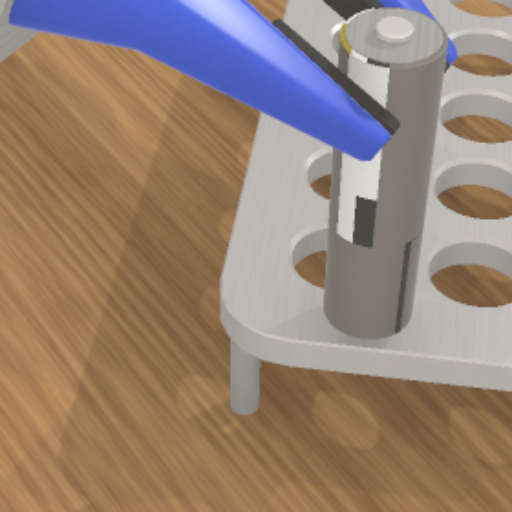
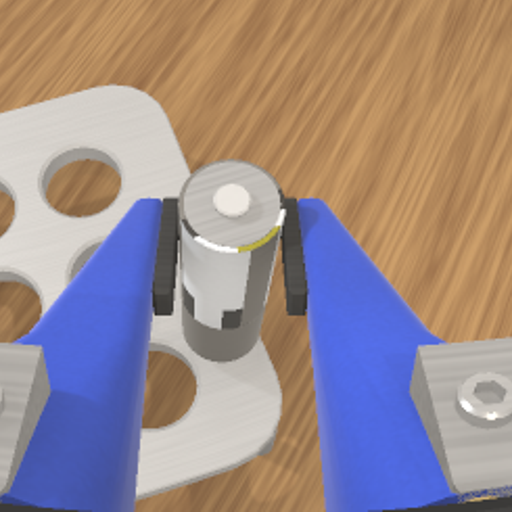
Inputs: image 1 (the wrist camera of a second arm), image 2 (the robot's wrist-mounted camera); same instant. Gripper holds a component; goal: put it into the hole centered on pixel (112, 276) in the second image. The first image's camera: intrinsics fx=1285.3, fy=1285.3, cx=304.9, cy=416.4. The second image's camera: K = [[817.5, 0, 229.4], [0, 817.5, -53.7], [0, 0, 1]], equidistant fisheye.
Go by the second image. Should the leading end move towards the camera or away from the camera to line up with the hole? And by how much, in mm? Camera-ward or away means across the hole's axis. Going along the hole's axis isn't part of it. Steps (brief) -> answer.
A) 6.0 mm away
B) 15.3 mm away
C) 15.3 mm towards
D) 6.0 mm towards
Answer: The second image: leading end at [221, 327], hole at [112, 276]
The first image: leading end at [367, 309], hole at [478, 270]
Let g be the gap along the axis, d the offset away from the second image's camera, and s the offset to the right in the second image
s ≈ 18.4 mm
In the second image it looks -15.1 mm out along the axis: 0.41 g + 0.9 d - 0.13 s = -15.1
In the first image it looks -9.2 mm out along the axis: 0.77 g - 0.03 d - 0.63 s = -9.2
Solving: g = 2.5 mm, d = -15.3 mm
Final answer: B

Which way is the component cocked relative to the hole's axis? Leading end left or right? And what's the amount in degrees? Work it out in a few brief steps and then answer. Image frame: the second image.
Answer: Leading end at [221, 327]
50 mm back along its center line: [232, 203]
If it were straight, that would be at [217, 203]
The difference has a component of 13.9 px right
At about 7.54 px/mm, that's 13.9 / 7.54 = 1.8 mm
Its rear end leans asin(1.8 / 50) = 2° that way, so its leading end points left
Final answer: 2 degrees left
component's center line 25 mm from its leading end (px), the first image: [379, 185]
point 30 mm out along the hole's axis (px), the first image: [507, 120]
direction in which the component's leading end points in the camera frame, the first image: [-0.03, 0.66, 0.75]
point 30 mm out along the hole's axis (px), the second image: [90, 205]
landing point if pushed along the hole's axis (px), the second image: [221, 331]
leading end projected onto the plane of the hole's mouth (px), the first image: [366, 321]

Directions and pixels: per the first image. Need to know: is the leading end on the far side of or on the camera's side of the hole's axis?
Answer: camera's side

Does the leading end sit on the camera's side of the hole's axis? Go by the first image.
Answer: yes
